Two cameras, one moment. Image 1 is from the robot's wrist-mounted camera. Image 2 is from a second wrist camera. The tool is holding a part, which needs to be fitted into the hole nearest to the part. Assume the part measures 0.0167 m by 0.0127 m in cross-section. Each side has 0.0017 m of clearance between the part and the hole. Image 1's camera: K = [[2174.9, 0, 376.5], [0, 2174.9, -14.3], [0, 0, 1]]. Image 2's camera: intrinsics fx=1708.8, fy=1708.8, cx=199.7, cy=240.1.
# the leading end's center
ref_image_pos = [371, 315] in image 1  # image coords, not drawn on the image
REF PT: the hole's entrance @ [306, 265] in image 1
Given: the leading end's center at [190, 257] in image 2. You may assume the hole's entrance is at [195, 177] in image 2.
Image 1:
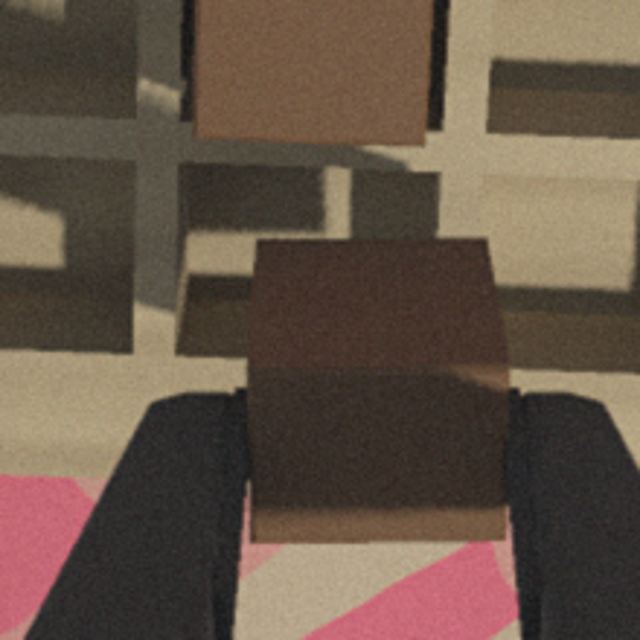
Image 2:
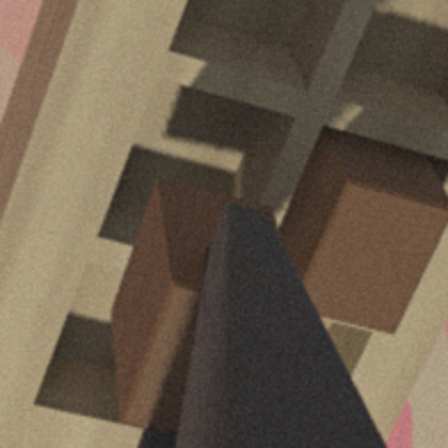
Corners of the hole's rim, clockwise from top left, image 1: [178, 161], [441, 172], [431, 366], [174, 356]
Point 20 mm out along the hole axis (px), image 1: [297, 375]
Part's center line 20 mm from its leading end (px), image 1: [378, 452]
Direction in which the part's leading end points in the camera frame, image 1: [-0.02, -0.29, 0.96]
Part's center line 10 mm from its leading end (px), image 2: [198, 308]
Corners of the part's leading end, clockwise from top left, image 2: [159, 180], [267, 207], [219, 330], [115, 306]
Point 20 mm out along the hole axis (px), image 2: [223, 270]
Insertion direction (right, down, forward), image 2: [-0.14, -0.49, 0.86]
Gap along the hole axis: 9.1 mm
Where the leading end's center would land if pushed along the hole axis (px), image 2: [179, 216]
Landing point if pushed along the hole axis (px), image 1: [371, 269]

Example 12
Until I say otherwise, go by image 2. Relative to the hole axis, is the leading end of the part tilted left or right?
Right

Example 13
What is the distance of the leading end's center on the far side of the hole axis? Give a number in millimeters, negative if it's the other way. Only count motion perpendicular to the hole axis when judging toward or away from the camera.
4.1

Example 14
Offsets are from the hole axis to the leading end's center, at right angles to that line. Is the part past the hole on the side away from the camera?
Yes

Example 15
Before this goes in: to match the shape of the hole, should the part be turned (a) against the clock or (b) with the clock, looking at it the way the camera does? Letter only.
b

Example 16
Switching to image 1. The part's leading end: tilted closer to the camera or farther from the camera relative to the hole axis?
Closer

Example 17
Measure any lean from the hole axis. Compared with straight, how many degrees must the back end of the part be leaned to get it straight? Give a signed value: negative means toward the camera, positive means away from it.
-2°
